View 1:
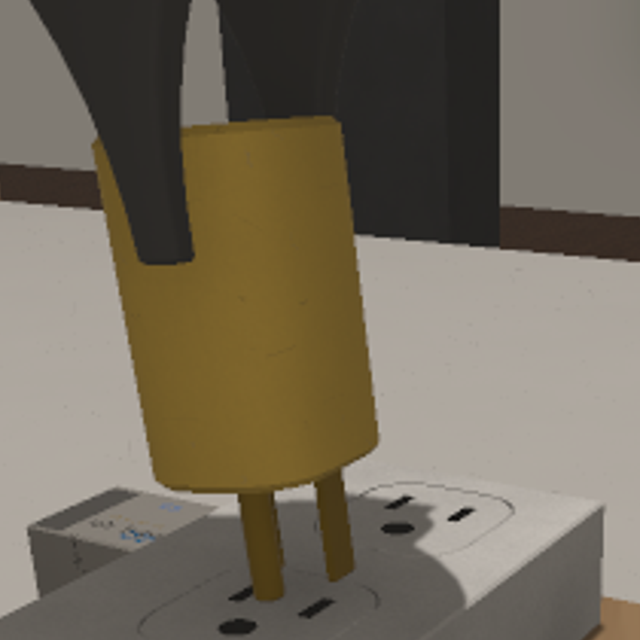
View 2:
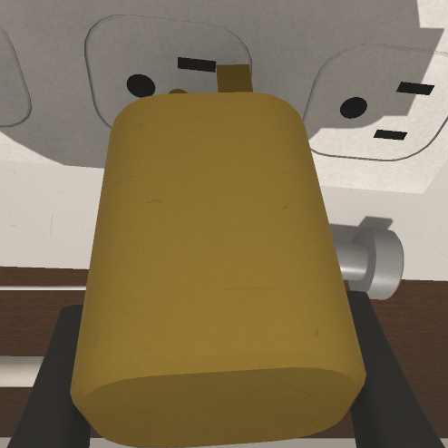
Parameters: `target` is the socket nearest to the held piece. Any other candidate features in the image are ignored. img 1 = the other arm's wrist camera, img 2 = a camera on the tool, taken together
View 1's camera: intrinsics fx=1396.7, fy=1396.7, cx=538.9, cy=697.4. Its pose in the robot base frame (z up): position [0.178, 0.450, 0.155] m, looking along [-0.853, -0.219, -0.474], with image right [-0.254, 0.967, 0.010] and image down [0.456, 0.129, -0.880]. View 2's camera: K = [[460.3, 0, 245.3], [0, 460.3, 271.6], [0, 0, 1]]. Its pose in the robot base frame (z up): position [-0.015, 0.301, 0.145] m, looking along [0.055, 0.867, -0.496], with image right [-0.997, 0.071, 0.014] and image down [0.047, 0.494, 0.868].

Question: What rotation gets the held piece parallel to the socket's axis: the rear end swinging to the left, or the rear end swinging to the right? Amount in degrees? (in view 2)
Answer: Left, 3°
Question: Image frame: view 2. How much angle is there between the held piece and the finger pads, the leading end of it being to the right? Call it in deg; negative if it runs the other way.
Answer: 0
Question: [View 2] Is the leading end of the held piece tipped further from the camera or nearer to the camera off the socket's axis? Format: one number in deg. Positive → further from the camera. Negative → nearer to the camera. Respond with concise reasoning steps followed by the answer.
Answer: Leading end at (207, 97)
50 mm back along its center line: (217, 304)
If it were straight, that would be at (198, 323)
The difference has a component of 17.8 px nearer to the camera
At about 2.91 px/mm, that's 17.8 / 2.91 = 6.1 mm
Its rear end leans asin(6.1 / 50) = 7° that way, so its leading end points further from the camera
=> 7
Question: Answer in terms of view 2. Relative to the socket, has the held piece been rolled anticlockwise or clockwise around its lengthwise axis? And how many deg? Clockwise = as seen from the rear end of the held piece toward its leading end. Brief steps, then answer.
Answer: Across its leading end, its midline runs from (167, 98) to (247, 96)
Matched to the socket, that would run from (166, 94) to (247, 100)
So it's rolled about 6° anticlockwise
=> Anticlockwise, 6°
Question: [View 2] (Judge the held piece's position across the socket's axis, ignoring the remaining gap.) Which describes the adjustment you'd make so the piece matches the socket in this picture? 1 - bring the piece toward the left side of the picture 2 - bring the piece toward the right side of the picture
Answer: 1
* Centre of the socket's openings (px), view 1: (261, 612)
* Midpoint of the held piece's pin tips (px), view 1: (289, 585)
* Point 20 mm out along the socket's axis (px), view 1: (249, 485)
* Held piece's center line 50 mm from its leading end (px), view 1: (237, 245)
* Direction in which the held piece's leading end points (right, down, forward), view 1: [0.08, 0.92, 0.39]
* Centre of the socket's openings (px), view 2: (170, 89)
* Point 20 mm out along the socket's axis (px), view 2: (162, 163)
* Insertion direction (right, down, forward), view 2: [-0.01, -0.87, 0.50]
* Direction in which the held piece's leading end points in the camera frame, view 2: [-0.08, -0.80, 0.59]
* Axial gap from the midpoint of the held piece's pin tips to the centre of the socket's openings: 1.4 mm
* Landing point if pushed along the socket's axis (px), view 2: (207, 92)
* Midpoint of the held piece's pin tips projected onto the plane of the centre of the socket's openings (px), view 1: (290, 593)
